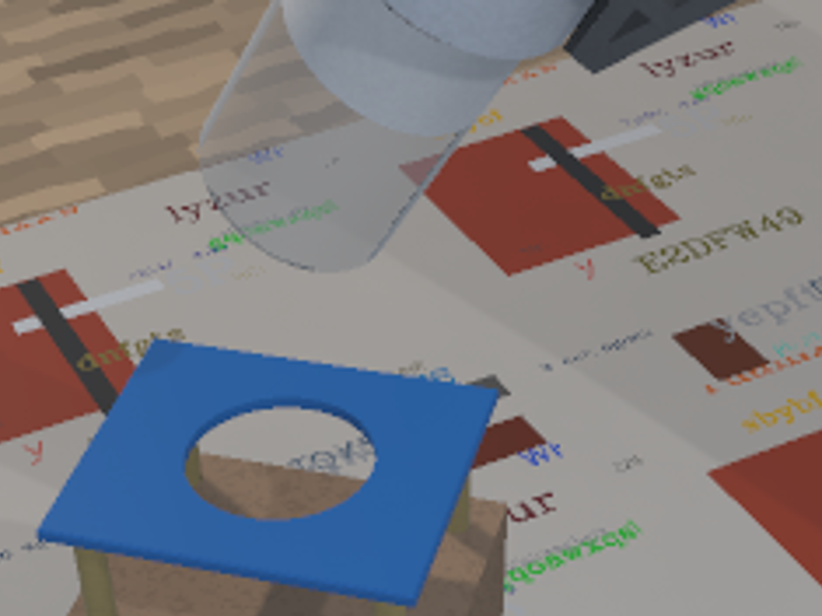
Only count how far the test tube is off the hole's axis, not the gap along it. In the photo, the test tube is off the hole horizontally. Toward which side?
The right side
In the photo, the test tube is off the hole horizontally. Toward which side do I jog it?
The left side
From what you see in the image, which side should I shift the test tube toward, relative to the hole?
The left
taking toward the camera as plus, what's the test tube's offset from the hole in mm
+5.1 mm
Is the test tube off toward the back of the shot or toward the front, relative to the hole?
Toward the front
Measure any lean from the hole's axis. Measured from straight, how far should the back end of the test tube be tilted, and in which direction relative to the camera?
19°, away from the camera
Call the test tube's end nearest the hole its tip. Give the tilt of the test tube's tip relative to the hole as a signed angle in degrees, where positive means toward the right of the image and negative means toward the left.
-27°
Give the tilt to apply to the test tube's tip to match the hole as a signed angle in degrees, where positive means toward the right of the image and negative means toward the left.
+27°
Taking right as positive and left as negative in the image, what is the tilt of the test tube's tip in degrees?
-27°
